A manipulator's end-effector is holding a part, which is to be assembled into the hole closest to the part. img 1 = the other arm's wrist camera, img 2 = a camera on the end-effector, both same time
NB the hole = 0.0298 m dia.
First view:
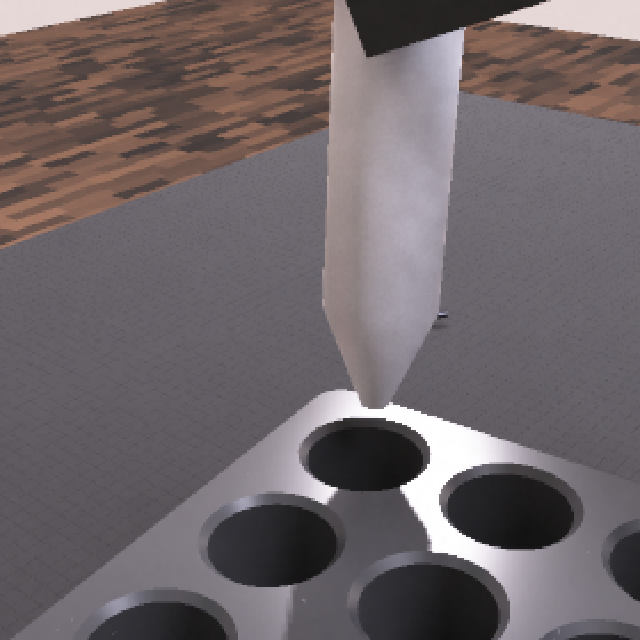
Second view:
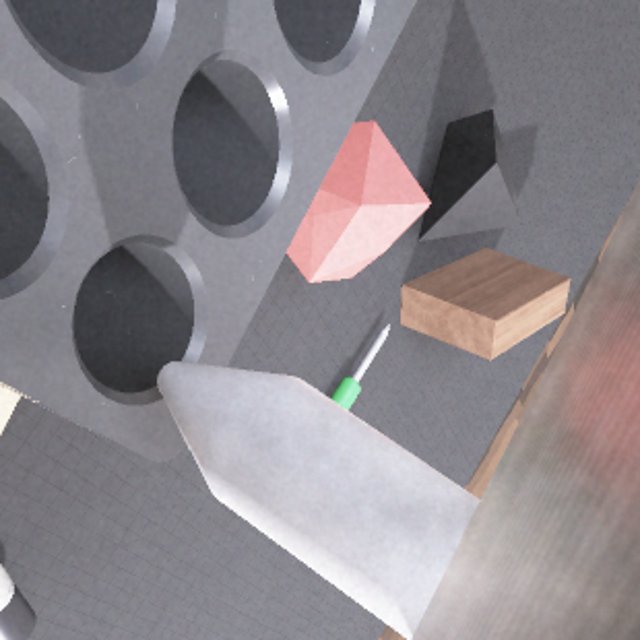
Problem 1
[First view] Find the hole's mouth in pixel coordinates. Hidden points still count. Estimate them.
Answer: (364, 452)
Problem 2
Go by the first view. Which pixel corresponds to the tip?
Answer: (374, 404)
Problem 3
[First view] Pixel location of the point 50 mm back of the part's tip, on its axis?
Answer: (387, 206)
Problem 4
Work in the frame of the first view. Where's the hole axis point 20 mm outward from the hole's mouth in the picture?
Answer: (365, 384)
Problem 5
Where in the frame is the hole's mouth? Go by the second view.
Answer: (145, 324)
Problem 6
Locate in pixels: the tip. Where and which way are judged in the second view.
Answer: (172, 377)
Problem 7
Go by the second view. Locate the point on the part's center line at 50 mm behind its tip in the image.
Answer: (359, 510)
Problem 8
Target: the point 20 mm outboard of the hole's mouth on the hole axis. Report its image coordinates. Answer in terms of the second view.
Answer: (222, 358)
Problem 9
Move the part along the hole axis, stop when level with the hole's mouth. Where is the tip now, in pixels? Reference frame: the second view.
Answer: (134, 360)
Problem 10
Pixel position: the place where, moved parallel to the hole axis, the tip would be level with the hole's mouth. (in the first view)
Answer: (374, 436)
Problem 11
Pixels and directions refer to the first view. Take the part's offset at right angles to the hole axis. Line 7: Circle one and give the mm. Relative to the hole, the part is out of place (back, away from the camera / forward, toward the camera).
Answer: Back, away from the camera, 7.2 mm
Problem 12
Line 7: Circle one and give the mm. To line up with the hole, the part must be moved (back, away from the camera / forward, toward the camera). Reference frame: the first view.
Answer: Forward, toward the camera, 7.2 mm
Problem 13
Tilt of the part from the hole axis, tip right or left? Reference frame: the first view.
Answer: left
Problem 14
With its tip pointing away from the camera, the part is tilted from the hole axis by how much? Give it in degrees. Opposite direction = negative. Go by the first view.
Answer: -8.8
